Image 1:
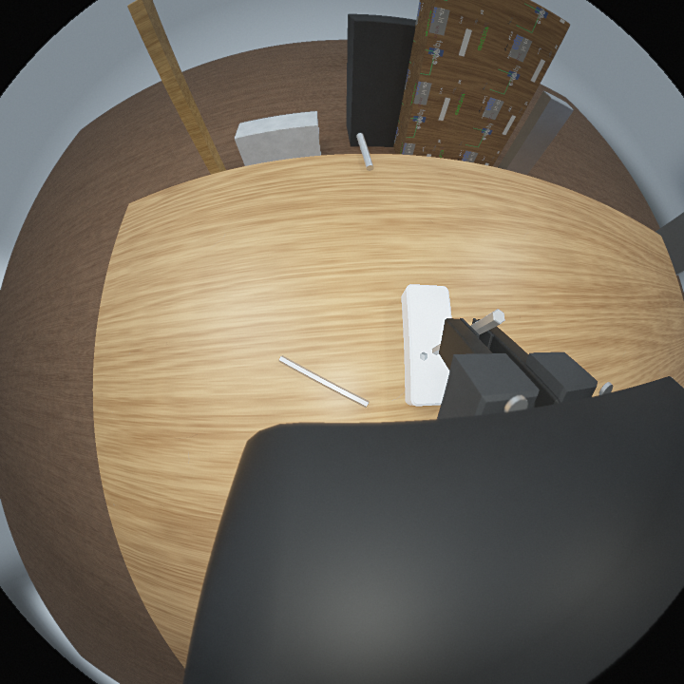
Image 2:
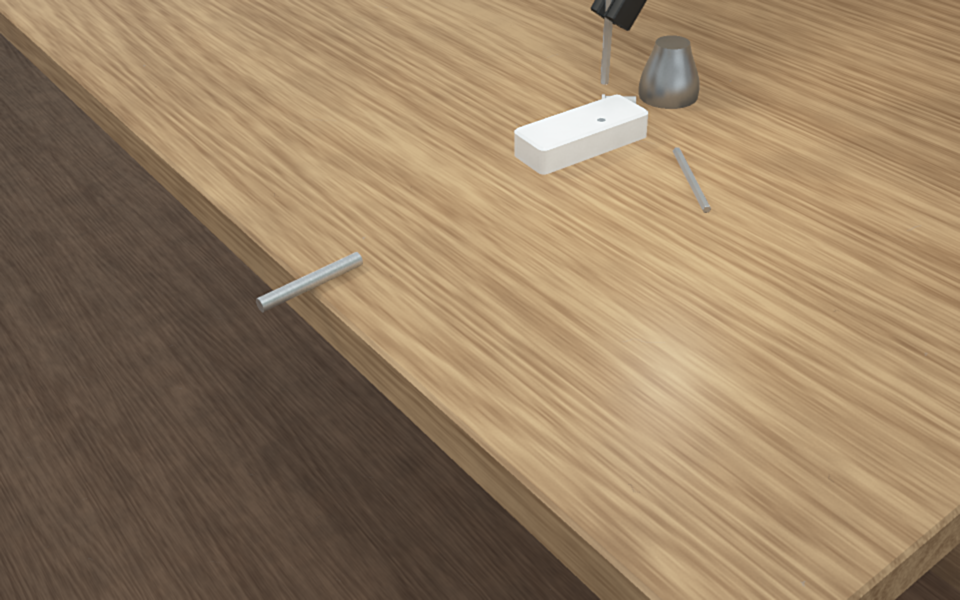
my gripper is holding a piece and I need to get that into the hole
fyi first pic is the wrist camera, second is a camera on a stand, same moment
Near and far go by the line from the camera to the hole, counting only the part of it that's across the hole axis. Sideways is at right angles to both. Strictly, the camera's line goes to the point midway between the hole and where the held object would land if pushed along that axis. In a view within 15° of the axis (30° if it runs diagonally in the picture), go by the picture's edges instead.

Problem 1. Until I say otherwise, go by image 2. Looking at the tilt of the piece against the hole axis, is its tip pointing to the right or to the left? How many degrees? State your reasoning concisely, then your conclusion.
Tip at (604, 82)
50 mm back along its center line: (609, 2)
If it were straight, that would be at (608, 1)
The difference has a component of 1.7 px to the right
At about 1.78 px/mm, that's 1.7 / 1.78 = 1.0 mm
Its back end leans asin(1.0 / 50) = 1° that way, so its tip points to the left
So: 1° left
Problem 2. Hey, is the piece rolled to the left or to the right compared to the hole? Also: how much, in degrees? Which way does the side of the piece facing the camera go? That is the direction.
Hard to tell from this view: probably between 13° left and 17° right. I'd look again from closer, or from another side.
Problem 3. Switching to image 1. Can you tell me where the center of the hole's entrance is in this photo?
(423, 356)
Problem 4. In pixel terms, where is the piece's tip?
(435, 350)
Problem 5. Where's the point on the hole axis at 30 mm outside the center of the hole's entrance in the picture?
(440, 348)
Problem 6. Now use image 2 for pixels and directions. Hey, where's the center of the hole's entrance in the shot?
(601, 119)
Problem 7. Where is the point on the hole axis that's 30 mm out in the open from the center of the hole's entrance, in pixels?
(603, 74)
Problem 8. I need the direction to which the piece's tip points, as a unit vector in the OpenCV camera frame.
[0.01, 0.78, 0.62]
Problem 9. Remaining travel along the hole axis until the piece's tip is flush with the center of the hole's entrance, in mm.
24.6 mm
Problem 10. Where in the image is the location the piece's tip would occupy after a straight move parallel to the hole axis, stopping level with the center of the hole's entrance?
(602, 120)
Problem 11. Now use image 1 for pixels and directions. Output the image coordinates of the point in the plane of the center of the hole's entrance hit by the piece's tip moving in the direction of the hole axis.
(422, 357)
